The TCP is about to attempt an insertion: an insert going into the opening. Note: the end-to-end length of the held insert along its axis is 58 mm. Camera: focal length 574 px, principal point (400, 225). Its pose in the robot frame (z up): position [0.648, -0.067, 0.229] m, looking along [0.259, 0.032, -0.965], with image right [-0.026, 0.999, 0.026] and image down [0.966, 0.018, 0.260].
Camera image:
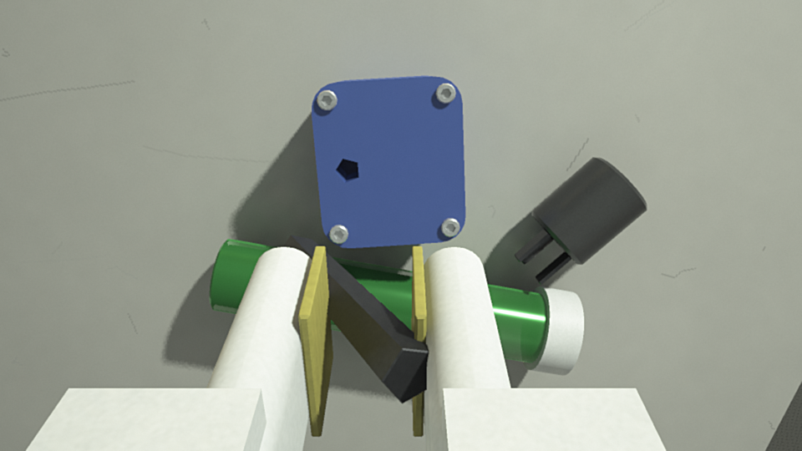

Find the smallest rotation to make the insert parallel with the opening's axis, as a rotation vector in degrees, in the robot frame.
[23, 1, 0]
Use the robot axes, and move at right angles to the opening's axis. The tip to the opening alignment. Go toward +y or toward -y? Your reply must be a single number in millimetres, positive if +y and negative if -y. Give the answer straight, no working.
6.4
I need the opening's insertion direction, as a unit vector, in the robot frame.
[0.00, 0.00, -1.00]
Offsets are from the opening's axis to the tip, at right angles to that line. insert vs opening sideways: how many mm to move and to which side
6.5 mm, right
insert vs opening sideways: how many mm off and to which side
6.5 mm, left
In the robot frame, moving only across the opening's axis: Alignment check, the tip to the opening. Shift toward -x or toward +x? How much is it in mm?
-x, 5.8 mm
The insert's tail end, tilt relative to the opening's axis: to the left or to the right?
Right
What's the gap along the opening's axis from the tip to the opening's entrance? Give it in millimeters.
Hard to tell when looking along the axis: about 61 to 82 mm. A side view would help.
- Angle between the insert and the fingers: 28°
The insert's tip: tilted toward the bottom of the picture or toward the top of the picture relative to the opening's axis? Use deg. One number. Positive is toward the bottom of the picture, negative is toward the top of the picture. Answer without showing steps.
0
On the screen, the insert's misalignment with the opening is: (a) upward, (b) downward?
(b) downward
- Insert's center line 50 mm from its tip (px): (388, 349)
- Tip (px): (297, 251)
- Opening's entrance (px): (347, 170)
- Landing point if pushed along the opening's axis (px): (328, 187)
